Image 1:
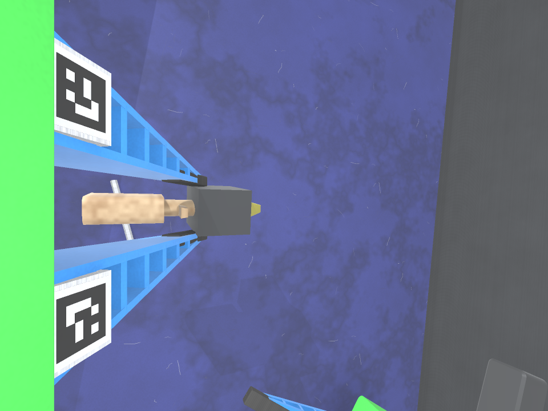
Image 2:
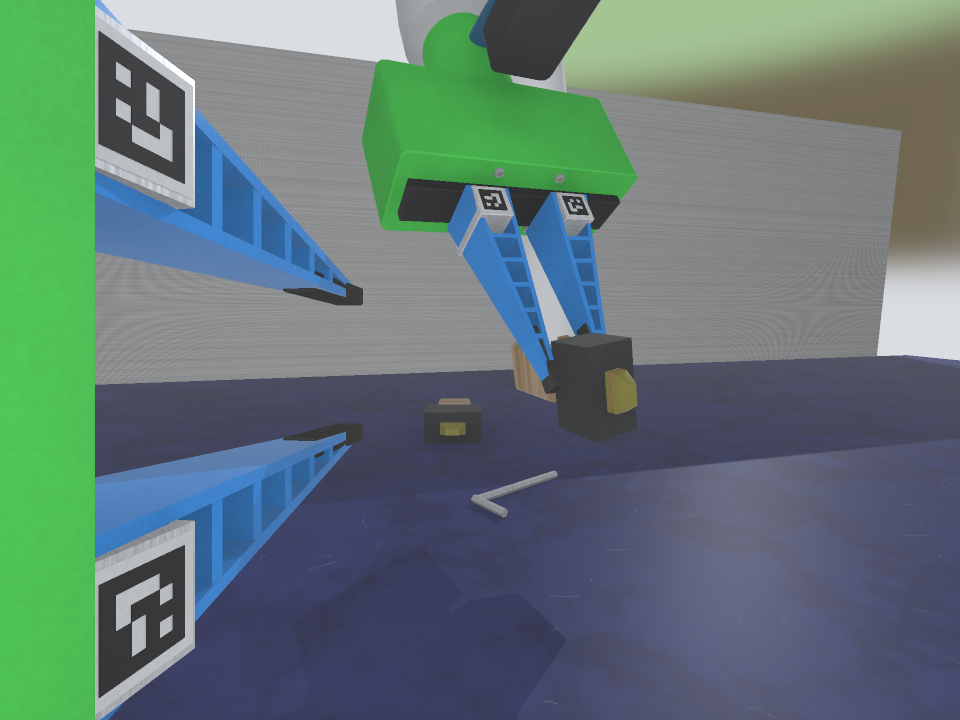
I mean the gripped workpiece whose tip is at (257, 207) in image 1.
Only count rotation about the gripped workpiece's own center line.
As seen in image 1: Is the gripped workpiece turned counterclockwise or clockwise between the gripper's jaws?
Clockwise
